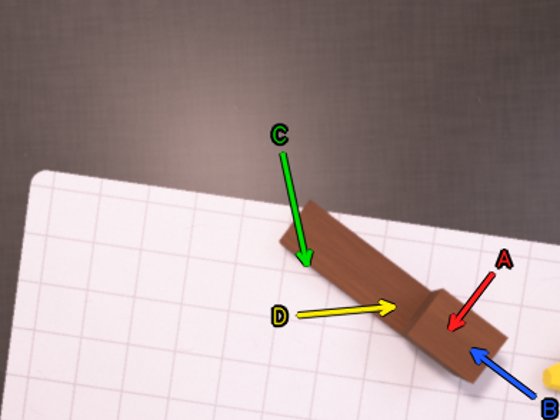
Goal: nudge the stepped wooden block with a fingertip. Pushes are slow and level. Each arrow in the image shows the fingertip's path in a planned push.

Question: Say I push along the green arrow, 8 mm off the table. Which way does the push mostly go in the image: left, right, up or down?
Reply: down

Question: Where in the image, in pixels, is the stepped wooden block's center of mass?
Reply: [411, 308]

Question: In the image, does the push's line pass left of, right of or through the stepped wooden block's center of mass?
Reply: Left of it

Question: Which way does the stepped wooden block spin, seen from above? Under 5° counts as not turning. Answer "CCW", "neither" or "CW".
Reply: CCW
